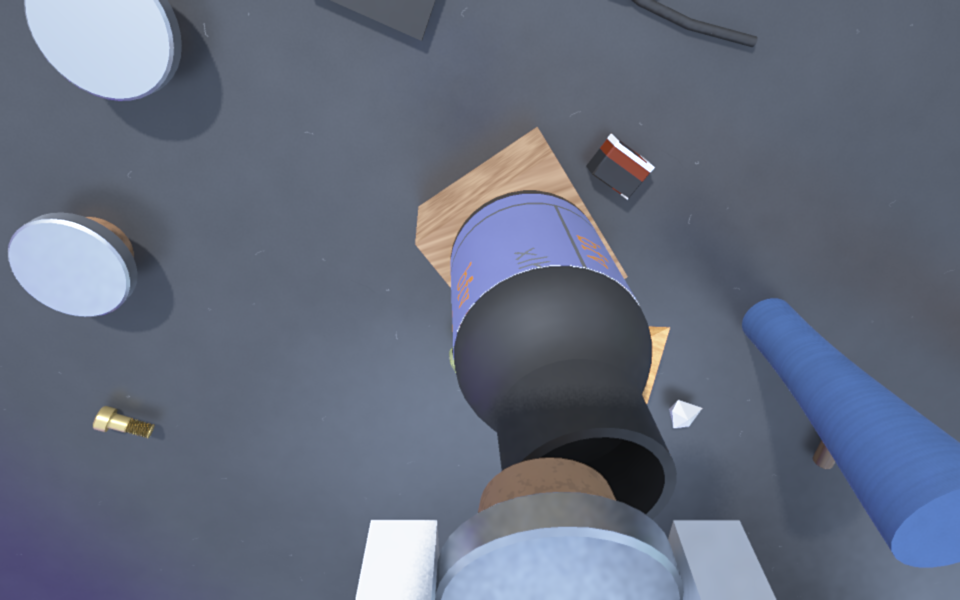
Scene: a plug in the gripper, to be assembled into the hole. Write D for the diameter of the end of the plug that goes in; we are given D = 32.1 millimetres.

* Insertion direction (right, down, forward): [-0.06, -0.52, 0.85]
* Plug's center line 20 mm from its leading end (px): [556, 594]
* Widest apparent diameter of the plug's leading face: 132 px
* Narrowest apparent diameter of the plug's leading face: 86 px
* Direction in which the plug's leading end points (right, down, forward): [0.00, -0.52, 0.85]

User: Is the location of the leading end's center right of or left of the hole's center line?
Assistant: Left

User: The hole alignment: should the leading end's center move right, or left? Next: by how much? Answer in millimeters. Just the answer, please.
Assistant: Right, 10.2 mm
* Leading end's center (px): [545, 504]
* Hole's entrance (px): [590, 491]
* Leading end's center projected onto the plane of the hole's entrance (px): [543, 494]

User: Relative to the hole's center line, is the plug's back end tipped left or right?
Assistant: Left

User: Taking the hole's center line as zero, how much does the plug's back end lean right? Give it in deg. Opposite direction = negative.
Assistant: -4
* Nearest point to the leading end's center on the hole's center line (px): [593, 501]
